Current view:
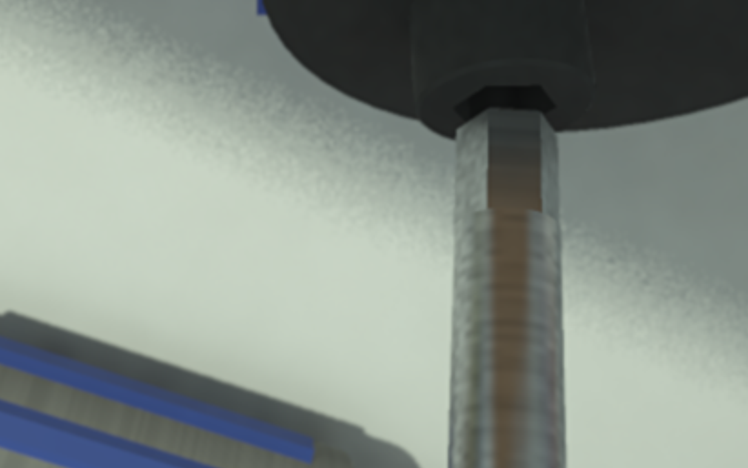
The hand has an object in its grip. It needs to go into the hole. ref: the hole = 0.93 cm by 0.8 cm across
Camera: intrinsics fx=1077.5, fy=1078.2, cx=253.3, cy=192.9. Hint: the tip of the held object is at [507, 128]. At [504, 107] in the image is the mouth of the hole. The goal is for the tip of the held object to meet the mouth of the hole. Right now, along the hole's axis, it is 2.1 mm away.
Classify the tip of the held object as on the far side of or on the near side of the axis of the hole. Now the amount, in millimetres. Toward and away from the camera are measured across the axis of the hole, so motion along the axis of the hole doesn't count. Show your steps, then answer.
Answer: Tip at [507, 128], hole at [504, 107]
Gap along the axis ≈ 2.1 mm
Pushed straight in, it lands at [504, 107]
Its miss has a component of 0.2 px to the near side
Scale that way ≈ 5.2 px/mm
Offset = 0.2 / 5.2 = 0.0 mm
Final answer: 0.0 mm
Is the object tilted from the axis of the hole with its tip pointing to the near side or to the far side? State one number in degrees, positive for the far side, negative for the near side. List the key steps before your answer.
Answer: If it were straight, the object would be seen about 64° from end-on
It's seen about 59° from end-on
Its rear end leans 64 - 59 = 5° to the near side, so its tip points to the far side
Final answer: 5
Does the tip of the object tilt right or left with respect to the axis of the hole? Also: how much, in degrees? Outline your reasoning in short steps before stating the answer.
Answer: Tip at [507, 128]
20 mm back along its center line: [506, 344]
If it were straight, that would be at [529, 351]
The difference has a component of 21.6 px left
At about 12.87 px/mm, that's 21.6 / 12.87 = 1.7 mm
Its rear end leans asin(1.7 / 20) = 5° that way, so its tip points right
Final answer: Right, 5°
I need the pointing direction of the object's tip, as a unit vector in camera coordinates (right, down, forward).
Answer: [0.11, -0.89, 0.45]
